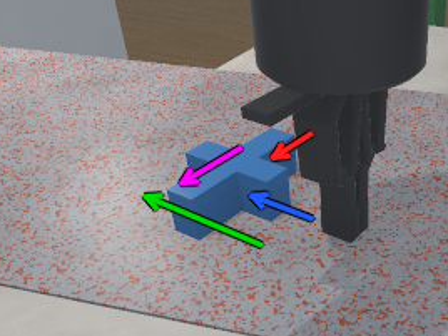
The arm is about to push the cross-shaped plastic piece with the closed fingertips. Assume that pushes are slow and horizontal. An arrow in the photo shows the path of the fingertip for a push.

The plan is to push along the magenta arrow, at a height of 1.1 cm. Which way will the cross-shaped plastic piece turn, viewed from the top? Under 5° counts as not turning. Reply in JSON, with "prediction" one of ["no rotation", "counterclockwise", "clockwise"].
{"prediction": "counterclockwise"}
